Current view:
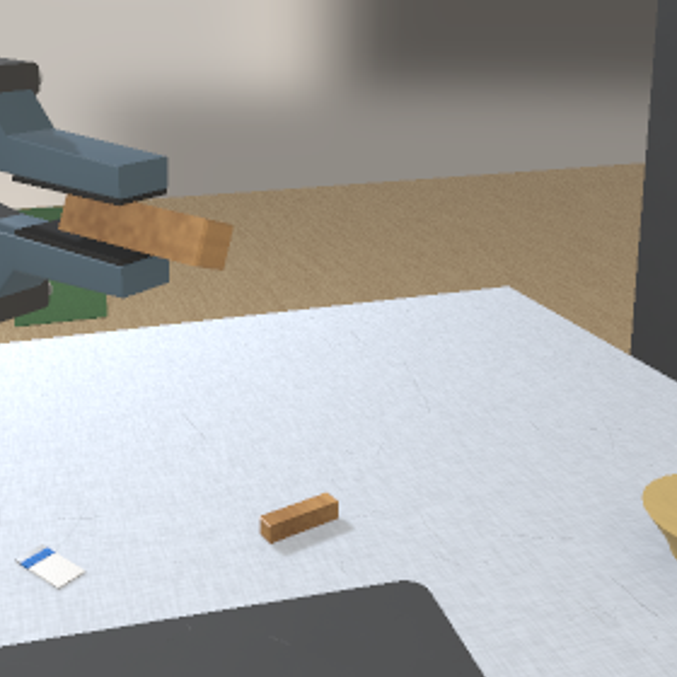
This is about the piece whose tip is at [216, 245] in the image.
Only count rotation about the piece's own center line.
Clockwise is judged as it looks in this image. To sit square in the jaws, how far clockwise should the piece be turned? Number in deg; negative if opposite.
-19.9
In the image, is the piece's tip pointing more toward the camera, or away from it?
toward
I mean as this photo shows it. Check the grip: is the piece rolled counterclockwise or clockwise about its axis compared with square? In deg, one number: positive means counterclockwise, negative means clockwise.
-19.9
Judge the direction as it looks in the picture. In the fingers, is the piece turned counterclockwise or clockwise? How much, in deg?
19.9° clockwise
